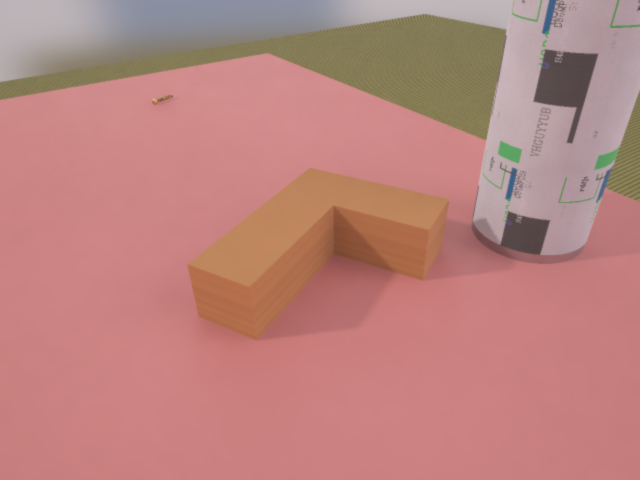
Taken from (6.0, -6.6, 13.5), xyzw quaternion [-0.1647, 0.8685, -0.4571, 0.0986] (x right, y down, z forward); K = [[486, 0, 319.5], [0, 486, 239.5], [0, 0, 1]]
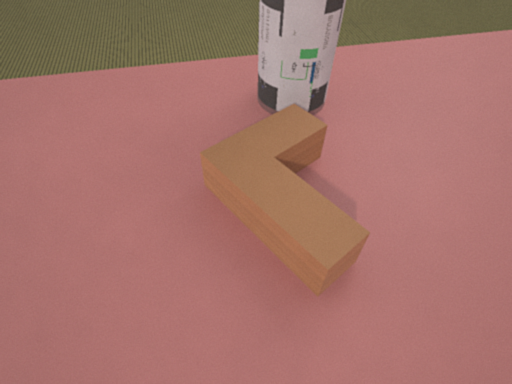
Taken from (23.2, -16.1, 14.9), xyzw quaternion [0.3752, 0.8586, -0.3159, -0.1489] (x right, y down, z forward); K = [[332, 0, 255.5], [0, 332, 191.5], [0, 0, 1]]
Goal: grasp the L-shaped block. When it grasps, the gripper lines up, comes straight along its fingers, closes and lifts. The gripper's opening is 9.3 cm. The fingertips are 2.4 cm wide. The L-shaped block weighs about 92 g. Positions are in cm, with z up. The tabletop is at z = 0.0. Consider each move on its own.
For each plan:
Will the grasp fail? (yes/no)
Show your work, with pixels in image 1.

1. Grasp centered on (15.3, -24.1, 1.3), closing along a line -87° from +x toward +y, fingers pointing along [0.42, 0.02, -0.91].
Open fingertips: (239, 277) and (316, 176)
Their height above the table: 1.3 cm
Way in: a finger hits the L-shaped block at (277, 259).
Answer: yes

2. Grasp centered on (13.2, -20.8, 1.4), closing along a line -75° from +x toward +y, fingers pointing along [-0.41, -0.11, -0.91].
Open fingertips: (270, 351) and (309, 208)
Their height above the table: 1.4 cm
Way in: a finger hits the L-shaped block at (287, 185).
Answer: yes

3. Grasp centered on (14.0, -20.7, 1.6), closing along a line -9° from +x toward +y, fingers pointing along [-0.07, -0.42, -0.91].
Open fingertips: (192, 230) and (377, 298)
Their height above the table: 1.6 cm
Way in: clear.
The fingers overlap it by 1.8 cm from their tips.
Width at the pads: 3.0 cm
Once gripped, the pads press on it head-on.
Weight: about 92 g
Center of mass: (321, 236)
The pads can hold that.
Answer: no

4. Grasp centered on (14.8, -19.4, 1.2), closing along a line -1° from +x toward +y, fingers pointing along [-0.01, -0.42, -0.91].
Open fingertips: (149, 257) and (352, 311)
Their height above the table: 1.2 cm
Way in: clear.
The fingers overlap it by 2.0 cm from their tips.
Width at the pads: 3.1 cm
Once gripped, the pads press on it head-on.
Weight: about 92 g
Center of mass: (321, 236)
The pads can hold that.
Answer: no

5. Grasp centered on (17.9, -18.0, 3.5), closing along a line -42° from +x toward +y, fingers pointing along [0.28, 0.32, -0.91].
Open fingertips: (127, 186) and (172, 314)
Their height above the table: 3.5 cm
Way in: clear.
Between the pads: nothing. They close 0.9 cm to the side of it.
Answer: yes

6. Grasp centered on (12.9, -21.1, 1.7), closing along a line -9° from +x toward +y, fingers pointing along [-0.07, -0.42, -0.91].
Open fingertips: (217, 228) and (410, 296)
Their height above the table: 1.7 cm
Way in: clear.
The fingers overlap it by 1.6 cm from their tips.
Width at the pads: 3.2 cm
Once gripped, the pads press on it head-on.
Weight: about 92 g
Center of mass: (321, 236)
The pads can hold that.
Answer: no
